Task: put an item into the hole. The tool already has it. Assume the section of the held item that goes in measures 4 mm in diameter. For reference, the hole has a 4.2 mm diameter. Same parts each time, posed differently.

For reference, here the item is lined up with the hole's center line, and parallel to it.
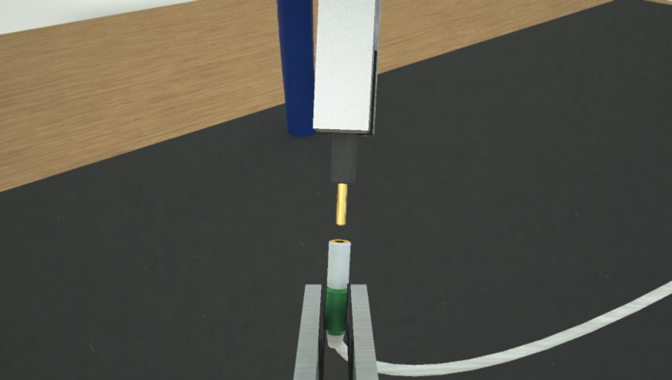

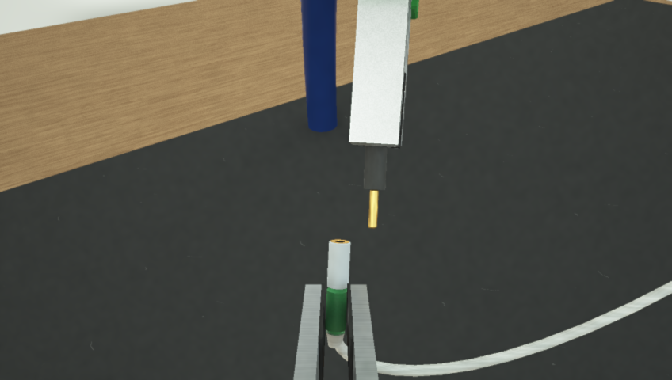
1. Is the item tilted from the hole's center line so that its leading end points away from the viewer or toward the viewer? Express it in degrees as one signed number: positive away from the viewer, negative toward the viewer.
-3
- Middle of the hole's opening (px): [339, 241]
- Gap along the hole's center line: 3 mm

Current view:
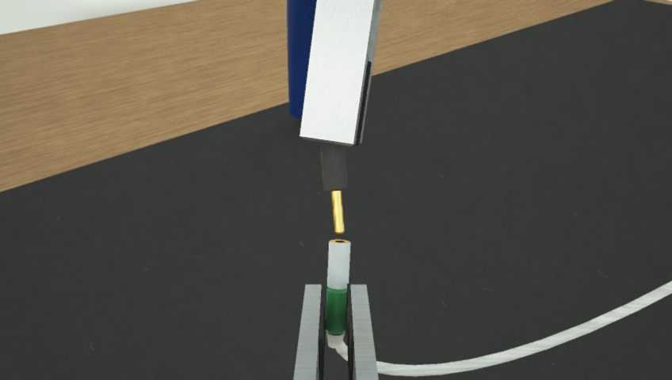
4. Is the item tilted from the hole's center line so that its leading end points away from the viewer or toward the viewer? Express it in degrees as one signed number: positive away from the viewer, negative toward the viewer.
-6
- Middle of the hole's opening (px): [339, 241]
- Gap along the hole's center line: 4 mm

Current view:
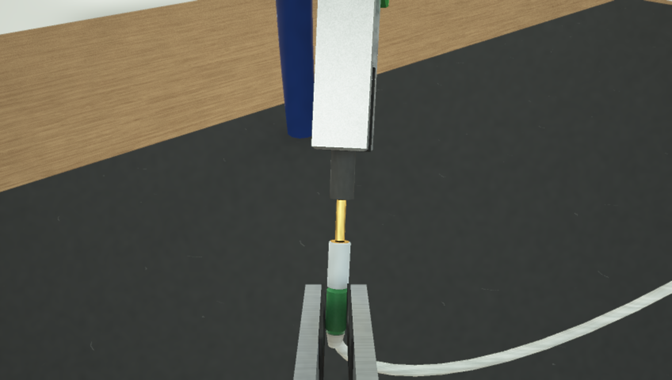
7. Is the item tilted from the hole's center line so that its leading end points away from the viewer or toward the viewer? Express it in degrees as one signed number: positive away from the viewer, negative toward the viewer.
0
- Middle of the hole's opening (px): [339, 241]
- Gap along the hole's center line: 0 mm

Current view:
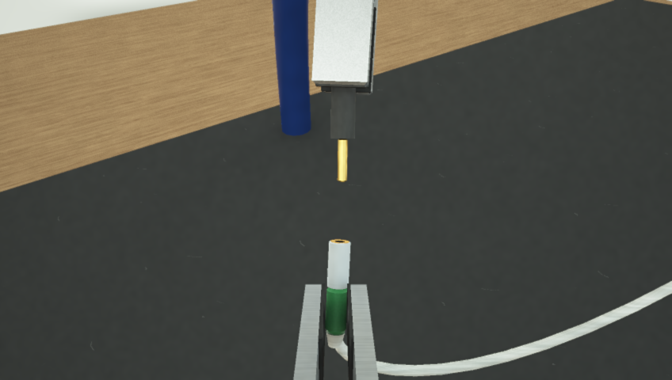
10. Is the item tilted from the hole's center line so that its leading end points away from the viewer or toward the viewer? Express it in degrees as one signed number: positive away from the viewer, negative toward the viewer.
2
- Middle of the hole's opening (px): [339, 241]
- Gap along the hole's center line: 25 mm

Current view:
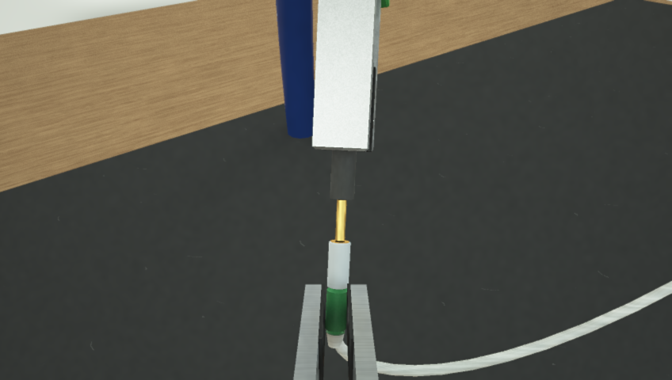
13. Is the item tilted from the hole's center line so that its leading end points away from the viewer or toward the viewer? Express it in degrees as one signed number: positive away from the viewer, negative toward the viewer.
0
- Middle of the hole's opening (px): [339, 241]
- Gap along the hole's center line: 0 mm

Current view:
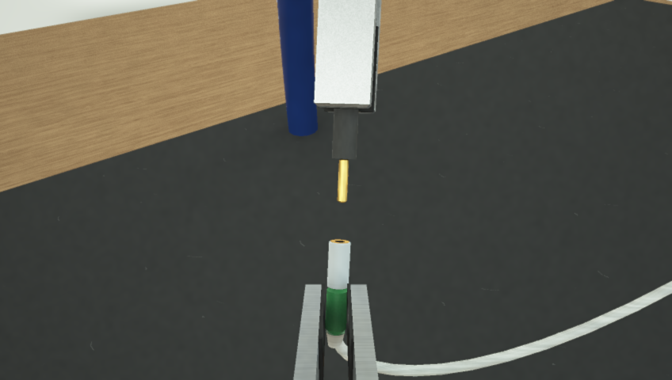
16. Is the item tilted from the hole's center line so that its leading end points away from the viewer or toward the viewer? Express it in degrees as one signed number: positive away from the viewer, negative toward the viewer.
0
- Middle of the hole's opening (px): [339, 241]
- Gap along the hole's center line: 17 mm

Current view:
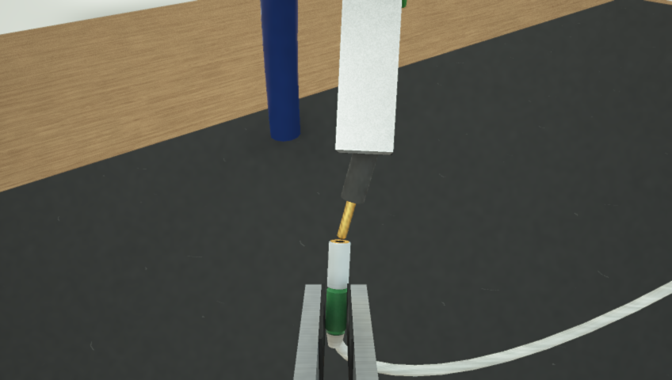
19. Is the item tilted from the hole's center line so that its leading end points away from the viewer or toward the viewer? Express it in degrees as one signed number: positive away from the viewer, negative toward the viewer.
12
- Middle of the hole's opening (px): [339, 241]
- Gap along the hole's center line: 1 mm
